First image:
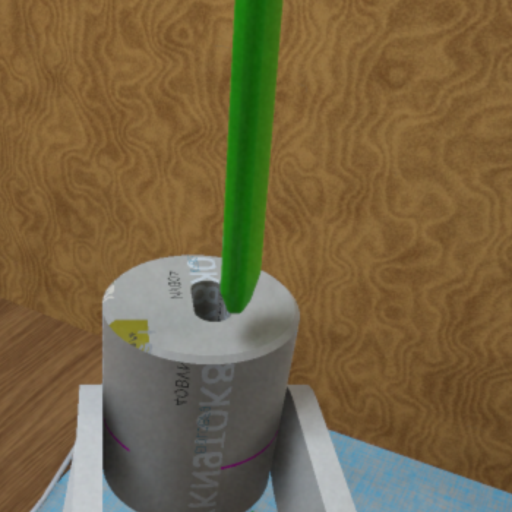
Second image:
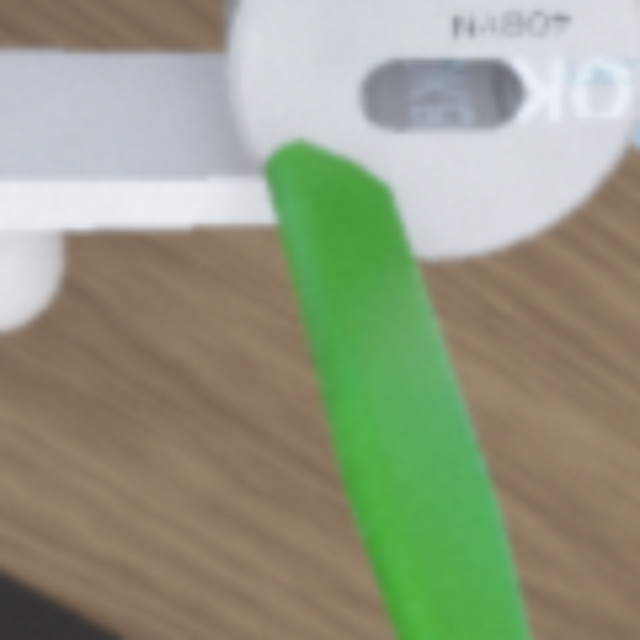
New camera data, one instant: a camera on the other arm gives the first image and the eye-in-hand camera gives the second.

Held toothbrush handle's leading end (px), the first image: [239, 304]
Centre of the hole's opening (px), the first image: [210, 300]
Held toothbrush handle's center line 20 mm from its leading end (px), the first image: [247, 178]
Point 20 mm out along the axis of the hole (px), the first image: [222, 189]
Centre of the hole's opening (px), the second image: [442, 95]
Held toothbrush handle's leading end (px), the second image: [322, 163]
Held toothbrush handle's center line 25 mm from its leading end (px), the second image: [367, 314]
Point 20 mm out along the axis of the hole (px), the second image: [458, 218]
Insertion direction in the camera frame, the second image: [0.00, -0.67, 0.74]
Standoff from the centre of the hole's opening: 5 mm
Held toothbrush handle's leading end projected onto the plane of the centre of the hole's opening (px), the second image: [320, 132]
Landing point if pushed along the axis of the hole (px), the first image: [235, 332]

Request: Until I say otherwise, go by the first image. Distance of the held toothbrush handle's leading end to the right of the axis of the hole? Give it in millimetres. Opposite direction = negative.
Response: 5

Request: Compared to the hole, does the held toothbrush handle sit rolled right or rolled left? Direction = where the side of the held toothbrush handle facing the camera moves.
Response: Left

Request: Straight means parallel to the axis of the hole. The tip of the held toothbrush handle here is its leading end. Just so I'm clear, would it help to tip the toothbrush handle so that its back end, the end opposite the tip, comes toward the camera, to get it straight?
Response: Yes

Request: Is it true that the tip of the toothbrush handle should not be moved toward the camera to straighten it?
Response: Yes

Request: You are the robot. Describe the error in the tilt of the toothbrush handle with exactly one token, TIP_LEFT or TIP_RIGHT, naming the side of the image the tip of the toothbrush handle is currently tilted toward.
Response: TIP_RIGHT

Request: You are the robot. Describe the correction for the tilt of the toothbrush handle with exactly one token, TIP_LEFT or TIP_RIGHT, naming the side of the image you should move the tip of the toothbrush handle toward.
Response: TIP_LEFT

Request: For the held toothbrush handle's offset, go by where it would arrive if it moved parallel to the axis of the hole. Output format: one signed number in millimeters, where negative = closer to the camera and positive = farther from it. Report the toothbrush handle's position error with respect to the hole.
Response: -9

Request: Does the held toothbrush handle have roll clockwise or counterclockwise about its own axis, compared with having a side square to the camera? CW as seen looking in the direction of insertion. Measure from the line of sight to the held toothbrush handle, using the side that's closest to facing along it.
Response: Clockwise
